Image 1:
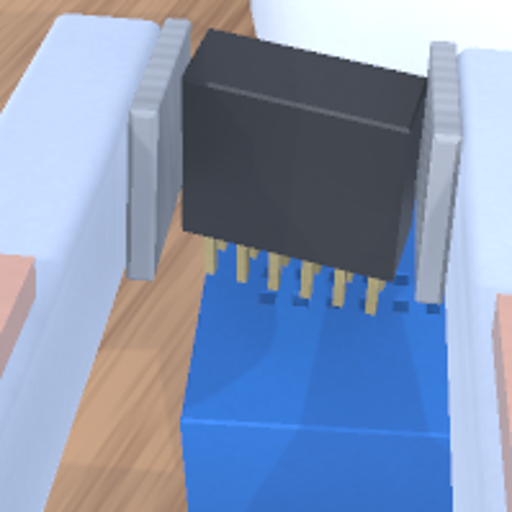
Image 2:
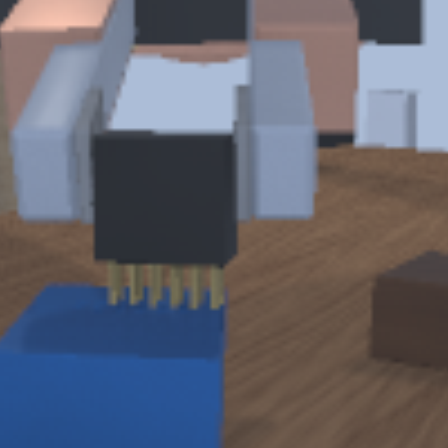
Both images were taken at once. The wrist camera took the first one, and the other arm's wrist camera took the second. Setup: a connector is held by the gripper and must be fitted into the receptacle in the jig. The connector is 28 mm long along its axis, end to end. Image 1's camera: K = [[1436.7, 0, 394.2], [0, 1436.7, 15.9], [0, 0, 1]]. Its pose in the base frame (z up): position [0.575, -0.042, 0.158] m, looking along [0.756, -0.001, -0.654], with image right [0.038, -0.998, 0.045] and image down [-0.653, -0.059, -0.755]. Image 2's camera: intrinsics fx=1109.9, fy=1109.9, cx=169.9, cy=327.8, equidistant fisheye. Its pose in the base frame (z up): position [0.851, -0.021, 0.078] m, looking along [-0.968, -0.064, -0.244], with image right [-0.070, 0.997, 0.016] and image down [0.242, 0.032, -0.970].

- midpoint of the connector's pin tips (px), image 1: (295, 278)
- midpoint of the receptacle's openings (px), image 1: (351, 289)
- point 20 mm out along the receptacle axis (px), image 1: (356, 158)
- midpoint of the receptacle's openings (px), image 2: (131, 307)
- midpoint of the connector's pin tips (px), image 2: (166, 303)
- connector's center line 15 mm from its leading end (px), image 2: (165, 214)
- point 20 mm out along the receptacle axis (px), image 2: (132, 188)
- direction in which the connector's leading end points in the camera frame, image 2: [0.02, 0.96, 0.28]
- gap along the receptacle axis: 1.0 mm
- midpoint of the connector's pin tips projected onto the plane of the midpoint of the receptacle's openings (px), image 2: (166, 309)
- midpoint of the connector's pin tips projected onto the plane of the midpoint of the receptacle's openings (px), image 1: (295, 284)
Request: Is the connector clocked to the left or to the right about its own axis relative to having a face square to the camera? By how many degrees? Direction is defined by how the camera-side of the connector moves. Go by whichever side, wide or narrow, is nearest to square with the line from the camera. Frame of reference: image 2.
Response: 17° left
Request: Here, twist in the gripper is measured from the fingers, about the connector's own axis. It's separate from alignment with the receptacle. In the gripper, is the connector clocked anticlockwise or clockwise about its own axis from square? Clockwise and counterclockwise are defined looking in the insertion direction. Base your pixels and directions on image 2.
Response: clockwise
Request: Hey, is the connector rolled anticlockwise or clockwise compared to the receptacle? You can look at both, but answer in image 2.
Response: clockwise
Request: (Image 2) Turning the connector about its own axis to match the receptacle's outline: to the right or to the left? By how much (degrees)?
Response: 12° right
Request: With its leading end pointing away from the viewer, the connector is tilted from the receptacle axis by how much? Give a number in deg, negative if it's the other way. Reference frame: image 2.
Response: 2
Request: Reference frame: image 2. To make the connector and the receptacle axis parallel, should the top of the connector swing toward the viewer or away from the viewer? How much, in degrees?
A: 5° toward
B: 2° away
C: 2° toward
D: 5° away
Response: B
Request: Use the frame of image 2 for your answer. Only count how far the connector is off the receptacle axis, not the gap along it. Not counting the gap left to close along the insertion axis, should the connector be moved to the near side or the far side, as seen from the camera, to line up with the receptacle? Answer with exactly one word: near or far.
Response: far
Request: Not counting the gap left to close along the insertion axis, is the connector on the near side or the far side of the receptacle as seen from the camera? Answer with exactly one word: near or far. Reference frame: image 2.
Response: near
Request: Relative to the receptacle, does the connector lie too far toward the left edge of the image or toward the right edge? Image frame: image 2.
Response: It lies too far toward the right edge.
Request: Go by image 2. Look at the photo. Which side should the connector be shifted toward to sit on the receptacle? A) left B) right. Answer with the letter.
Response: A
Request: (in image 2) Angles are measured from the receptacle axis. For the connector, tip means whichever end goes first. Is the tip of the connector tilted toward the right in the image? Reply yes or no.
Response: yes
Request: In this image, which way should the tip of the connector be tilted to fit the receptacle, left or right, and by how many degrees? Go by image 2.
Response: Left, 2 degrees
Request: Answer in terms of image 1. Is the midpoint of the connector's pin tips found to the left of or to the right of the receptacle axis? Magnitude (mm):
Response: 6.0 mm left
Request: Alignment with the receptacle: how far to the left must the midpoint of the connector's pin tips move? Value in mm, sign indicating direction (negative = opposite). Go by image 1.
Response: -6.0
